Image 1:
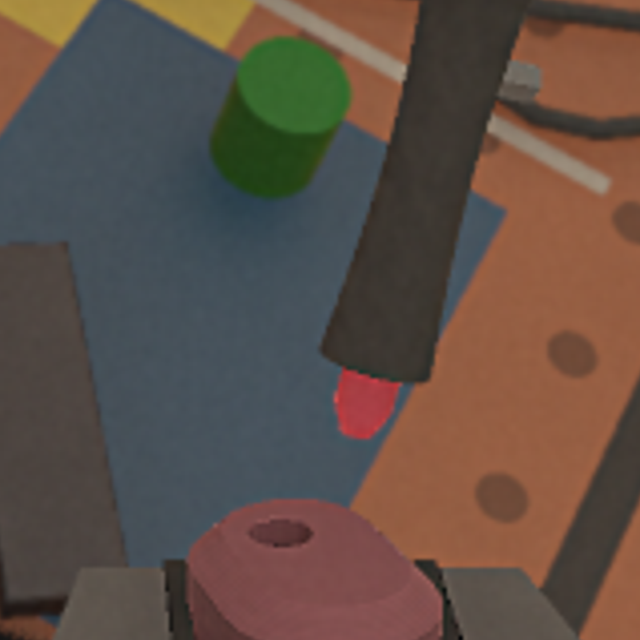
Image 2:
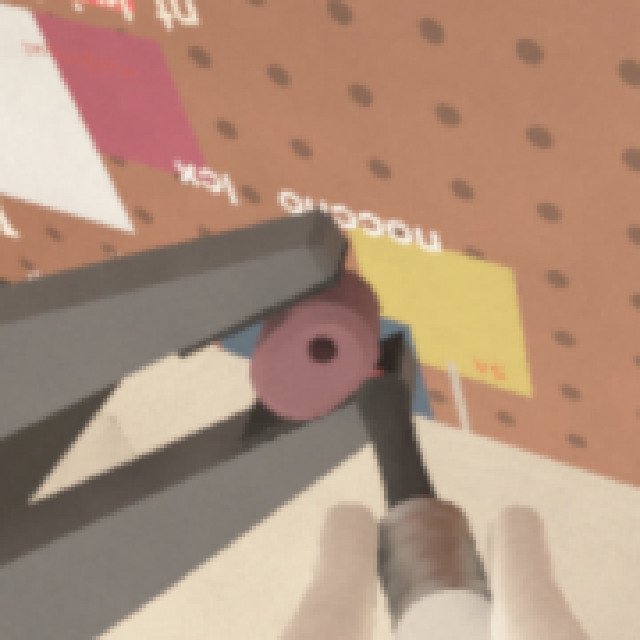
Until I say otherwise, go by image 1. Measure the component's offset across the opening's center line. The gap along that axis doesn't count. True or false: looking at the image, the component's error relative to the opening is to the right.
True

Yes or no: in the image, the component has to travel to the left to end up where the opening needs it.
Yes

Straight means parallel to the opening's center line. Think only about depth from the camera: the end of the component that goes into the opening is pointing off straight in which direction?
Toward the camera

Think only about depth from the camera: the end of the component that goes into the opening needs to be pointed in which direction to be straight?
Away from the camera

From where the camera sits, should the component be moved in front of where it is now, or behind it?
in front

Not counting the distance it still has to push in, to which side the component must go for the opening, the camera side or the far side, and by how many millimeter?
To the camera side, 6.1 mm.

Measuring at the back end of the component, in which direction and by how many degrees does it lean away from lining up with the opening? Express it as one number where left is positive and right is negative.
-13°
